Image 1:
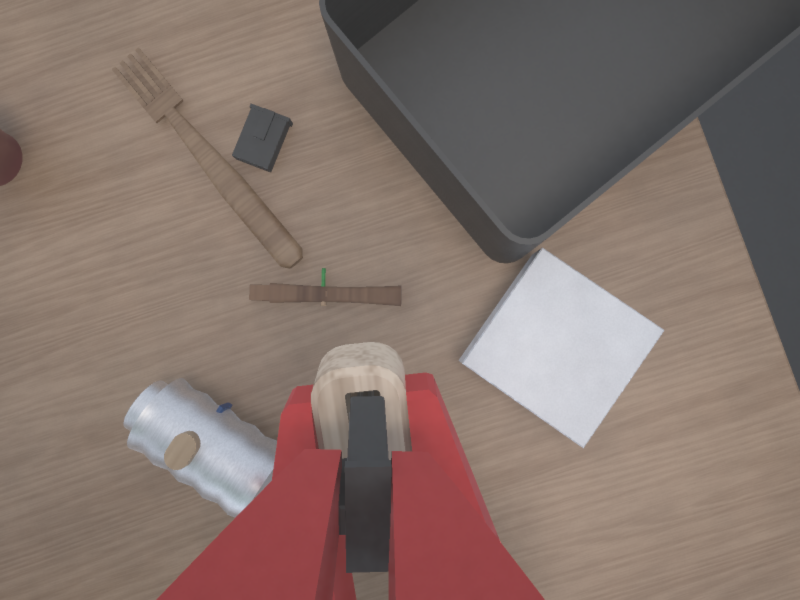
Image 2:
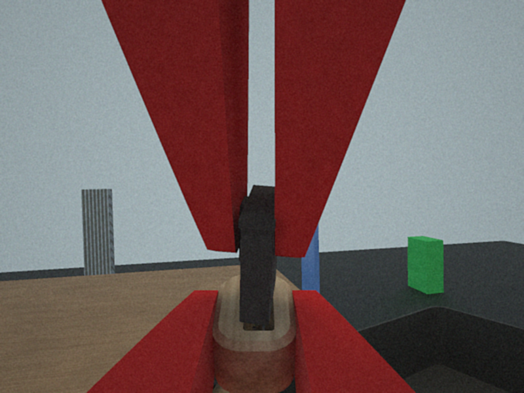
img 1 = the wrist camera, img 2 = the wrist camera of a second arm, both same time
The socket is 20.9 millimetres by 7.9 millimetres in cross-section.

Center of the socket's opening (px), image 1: [367, 432]
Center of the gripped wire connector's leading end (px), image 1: [367, 437]
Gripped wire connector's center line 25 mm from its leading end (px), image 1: [367, 507]
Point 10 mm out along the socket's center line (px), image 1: [366, 457]
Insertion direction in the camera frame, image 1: [-0.02, -0.29, 0.96]
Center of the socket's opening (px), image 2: [259, 303]
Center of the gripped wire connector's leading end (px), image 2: [259, 298]
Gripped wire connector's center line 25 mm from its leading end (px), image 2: [262, 215]
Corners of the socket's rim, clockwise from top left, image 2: [246, 281], [272, 281], [274, 330], [242, 330]
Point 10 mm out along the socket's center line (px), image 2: [258, 272]
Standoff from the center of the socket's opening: 2 mm
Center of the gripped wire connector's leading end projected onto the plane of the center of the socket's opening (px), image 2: [259, 303]
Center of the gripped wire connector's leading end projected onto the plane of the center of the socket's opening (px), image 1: [367, 433]
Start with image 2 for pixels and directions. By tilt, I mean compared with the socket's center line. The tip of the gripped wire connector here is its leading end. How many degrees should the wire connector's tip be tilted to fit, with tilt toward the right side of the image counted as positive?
2°
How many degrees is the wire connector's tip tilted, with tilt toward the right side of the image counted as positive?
-2°
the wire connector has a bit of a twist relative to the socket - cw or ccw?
cw
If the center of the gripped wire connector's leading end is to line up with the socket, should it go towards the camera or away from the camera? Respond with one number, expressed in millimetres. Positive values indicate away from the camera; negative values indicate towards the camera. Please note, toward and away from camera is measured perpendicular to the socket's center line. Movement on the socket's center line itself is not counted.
0
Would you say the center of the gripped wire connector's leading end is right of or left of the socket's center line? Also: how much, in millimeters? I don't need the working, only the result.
0 mm
